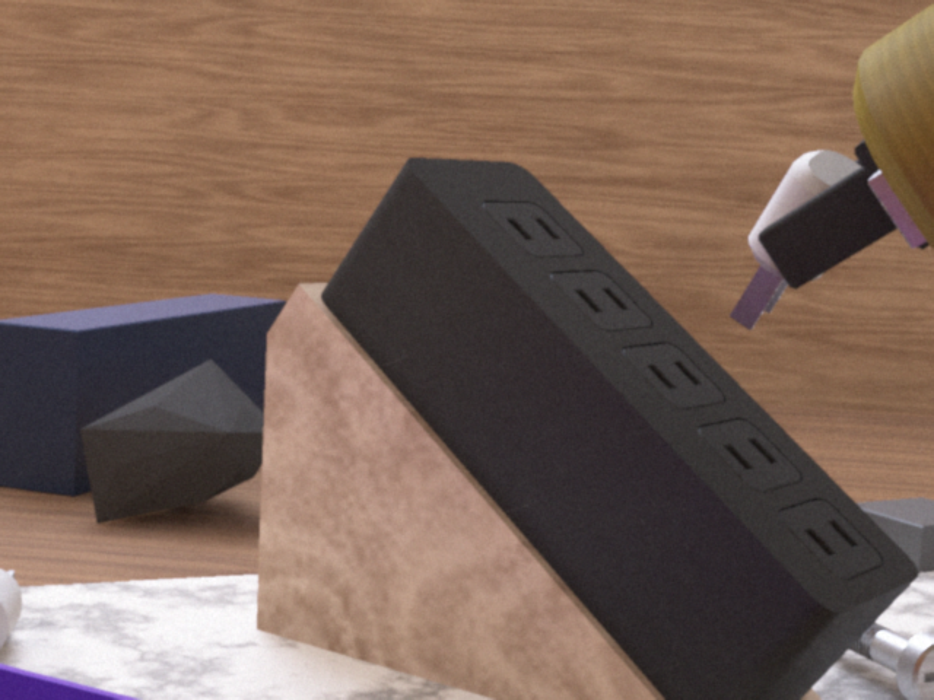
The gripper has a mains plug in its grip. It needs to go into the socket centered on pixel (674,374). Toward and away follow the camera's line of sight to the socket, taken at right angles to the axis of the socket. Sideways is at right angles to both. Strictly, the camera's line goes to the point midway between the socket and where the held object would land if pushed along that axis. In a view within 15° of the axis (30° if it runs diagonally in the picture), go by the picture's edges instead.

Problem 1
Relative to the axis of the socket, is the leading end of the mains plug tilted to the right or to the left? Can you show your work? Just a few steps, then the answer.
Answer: Leading end at [749, 314]
30 mm back along its center line: [809, 219]
If it were straight, that would be at [824, 221]
The difference has a component of 13.2 px to the left
At about 4.24 px/mm, that's 13.2 / 4.24 = 3.1 mm
Its back end leans asin(3.1 / 30) = 6° that way, so its leading end points to the right
=> right
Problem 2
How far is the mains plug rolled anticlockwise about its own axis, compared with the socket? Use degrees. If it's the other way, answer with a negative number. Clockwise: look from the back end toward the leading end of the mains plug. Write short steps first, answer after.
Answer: Across its leading end, its midline runs from [739, 307] to [760, 322]
Matched to the socket, that would run from [740, 306] to [758, 322]
So it's rolled about 14° anticlockwise
=> 14
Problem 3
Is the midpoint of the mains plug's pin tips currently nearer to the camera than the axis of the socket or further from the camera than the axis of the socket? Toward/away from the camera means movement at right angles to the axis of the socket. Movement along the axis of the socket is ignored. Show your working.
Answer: Leading end at [749, 314], socket at [674, 374]
Gap along the axis ≈ 19.7 mm
Pushed straight in, it lands at [703, 372]
Its miss has a component of 19.4 px further from the camera
Scale that way ≈ 1.55 px/mm
Offset = 19.4 / 1.55 = 12.5 mm
=> further
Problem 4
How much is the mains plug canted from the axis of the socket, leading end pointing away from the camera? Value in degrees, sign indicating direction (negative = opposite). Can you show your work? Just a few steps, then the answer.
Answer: Leading end at [749, 314]
30 mm back along its center line: [809, 219]
If it were straight, that would be at [824, 221]
The difference has a component of 5.1 px nearer to the camera
At about 1.17 px/mm, that's 5.1 / 1.17 = 4.4 mm
Its back end leans asin(4.4 / 30) = 8° that way, so its leading end points further from the camera
=> 8
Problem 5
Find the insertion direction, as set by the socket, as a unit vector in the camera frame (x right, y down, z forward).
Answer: [-0.52, 0.73, 0.45]
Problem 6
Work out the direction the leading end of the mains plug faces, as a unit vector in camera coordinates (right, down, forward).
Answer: [-0.38, 0.74, 0.56]
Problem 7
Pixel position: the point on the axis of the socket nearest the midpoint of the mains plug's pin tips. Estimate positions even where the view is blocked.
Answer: [721, 315]
